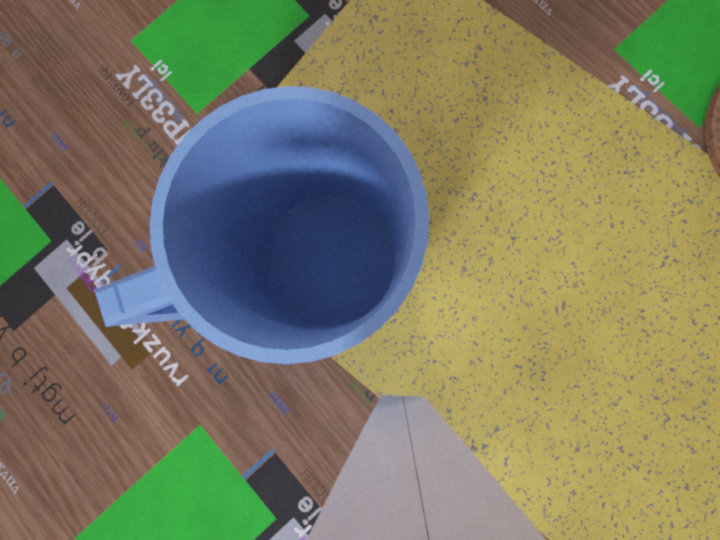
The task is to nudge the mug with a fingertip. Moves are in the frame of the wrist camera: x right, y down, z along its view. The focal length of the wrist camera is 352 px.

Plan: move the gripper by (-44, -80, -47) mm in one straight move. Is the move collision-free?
No.

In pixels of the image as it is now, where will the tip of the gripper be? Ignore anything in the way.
(203, 93)

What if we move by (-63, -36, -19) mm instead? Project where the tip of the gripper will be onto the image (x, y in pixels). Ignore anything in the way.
(180, 302)

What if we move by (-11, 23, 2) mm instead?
(367, 473)
